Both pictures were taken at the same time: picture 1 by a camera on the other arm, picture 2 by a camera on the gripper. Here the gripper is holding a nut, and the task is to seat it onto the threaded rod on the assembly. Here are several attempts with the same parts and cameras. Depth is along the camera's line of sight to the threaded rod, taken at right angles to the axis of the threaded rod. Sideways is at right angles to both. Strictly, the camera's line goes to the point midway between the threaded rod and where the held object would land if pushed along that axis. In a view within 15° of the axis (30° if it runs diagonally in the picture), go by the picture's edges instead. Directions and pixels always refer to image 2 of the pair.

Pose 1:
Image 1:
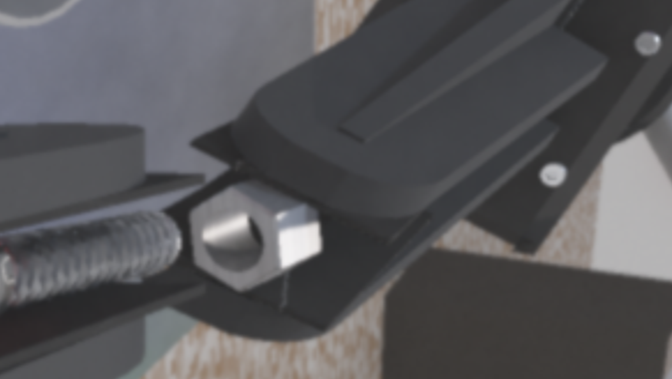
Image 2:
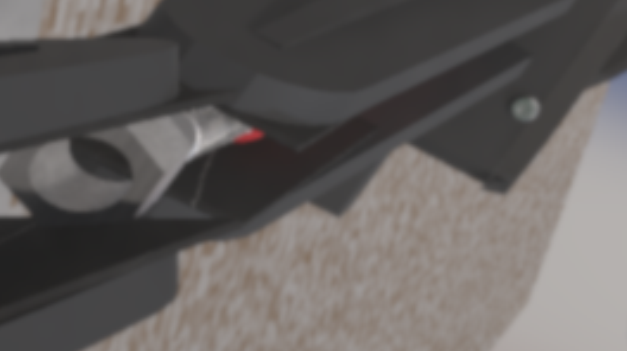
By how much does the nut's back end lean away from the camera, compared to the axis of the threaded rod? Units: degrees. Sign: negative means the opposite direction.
5

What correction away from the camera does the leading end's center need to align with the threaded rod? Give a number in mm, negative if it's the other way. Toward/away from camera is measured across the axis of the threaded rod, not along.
1.5

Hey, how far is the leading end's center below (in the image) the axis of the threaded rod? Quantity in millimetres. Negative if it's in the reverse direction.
-0.7

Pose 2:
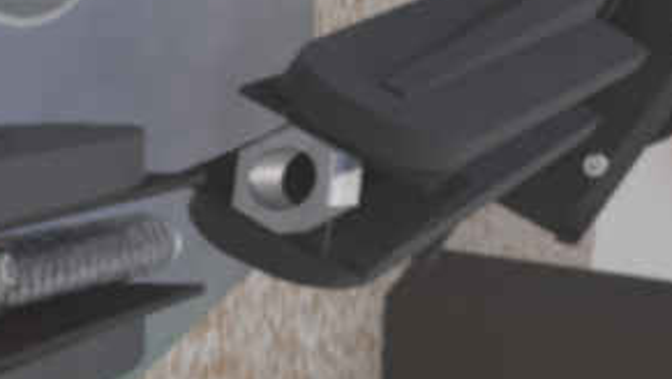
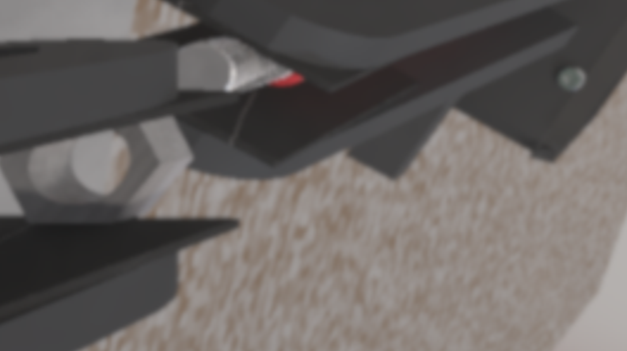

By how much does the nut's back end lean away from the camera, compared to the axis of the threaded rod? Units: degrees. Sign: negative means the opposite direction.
-3

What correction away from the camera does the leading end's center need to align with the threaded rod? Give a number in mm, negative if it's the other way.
-1.7

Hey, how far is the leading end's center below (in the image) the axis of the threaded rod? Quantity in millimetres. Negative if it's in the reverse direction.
4.9

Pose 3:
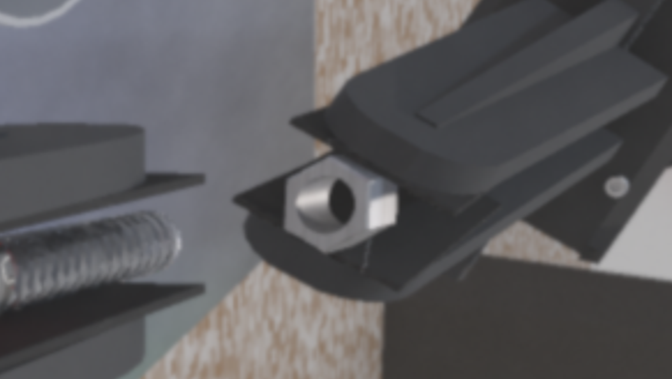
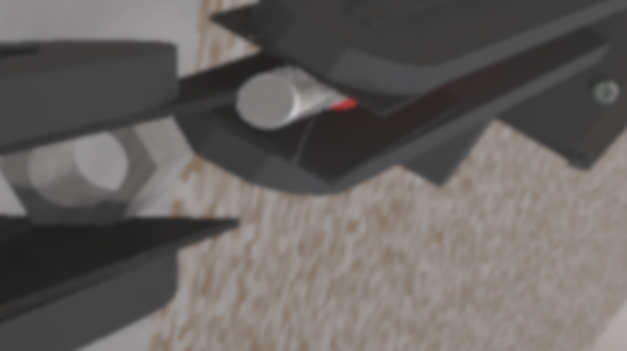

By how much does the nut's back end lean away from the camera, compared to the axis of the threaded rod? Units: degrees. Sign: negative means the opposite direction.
0

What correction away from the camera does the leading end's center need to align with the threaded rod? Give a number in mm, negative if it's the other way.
0.0

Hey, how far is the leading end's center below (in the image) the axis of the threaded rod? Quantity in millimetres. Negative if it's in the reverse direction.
0.0

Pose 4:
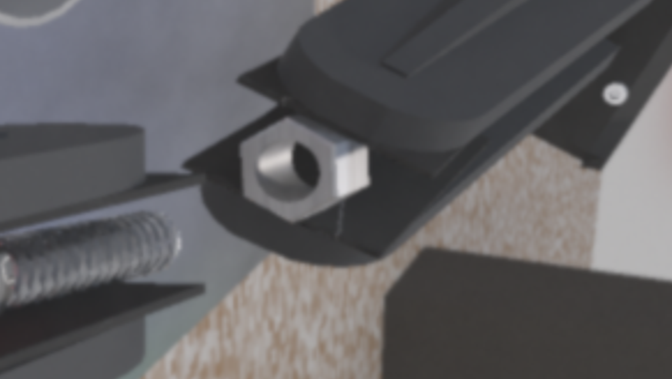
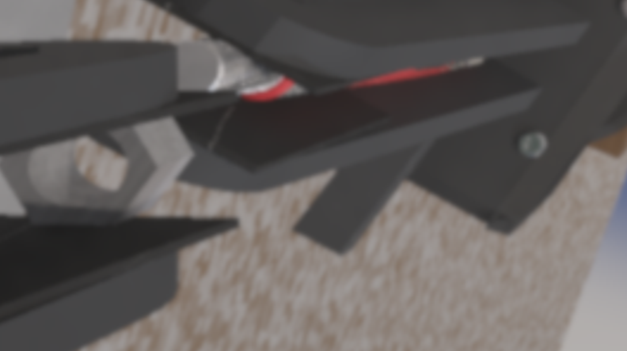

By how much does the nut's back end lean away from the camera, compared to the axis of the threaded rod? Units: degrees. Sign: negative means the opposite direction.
6

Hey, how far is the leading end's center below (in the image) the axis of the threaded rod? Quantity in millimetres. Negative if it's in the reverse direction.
6.6
